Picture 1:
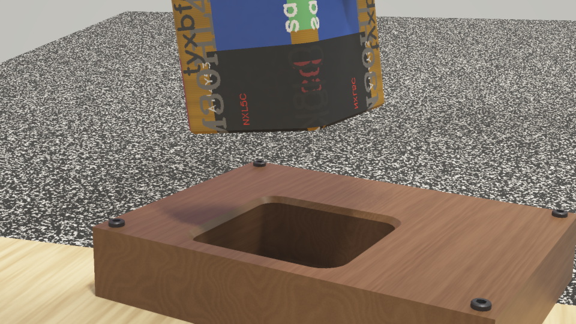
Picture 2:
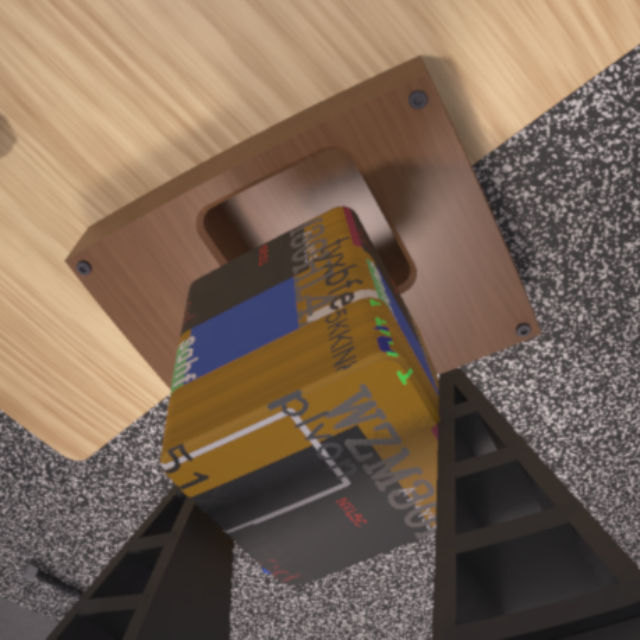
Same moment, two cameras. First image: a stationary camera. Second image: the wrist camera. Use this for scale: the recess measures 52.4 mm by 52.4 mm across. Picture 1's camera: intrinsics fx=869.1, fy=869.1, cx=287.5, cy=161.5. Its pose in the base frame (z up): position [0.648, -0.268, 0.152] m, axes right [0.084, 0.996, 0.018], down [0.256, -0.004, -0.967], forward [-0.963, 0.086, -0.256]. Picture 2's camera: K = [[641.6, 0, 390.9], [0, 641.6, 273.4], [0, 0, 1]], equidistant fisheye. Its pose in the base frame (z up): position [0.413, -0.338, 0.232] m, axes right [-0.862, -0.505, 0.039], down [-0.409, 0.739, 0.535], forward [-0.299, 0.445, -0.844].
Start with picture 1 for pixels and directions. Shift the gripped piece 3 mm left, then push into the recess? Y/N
No. That move goes the wrong way. Tilt the gripped piece's rear end 8 degrees right and 4 degrees towards the camera, pivoting on its leading end. Move the gripped piece 3 mm right. Then slide it straight in.
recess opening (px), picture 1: [296, 227]
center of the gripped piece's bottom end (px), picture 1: [289, 119]
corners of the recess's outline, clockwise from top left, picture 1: [184, 236], [268, 195], [401, 220], [332, 268]
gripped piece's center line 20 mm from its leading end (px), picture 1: [282, 56]
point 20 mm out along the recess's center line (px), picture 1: [297, 169]
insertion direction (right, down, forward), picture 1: [-0.02, 0.97, 0.26]
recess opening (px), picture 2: [307, 250]
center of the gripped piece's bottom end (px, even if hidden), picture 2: [308, 314]
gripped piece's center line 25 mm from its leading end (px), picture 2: [315, 370]
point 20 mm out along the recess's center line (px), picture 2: [302, 285]
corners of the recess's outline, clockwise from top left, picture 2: [193, 218], [343, 145], [417, 281], [278, 339]
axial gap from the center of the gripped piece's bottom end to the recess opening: 36 mm
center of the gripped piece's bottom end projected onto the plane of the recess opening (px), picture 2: [316, 246]
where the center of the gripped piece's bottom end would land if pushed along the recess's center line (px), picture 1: [287, 226]
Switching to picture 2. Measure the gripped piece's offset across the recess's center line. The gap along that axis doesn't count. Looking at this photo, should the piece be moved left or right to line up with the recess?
It should be moved left.
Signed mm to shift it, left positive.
3 mm
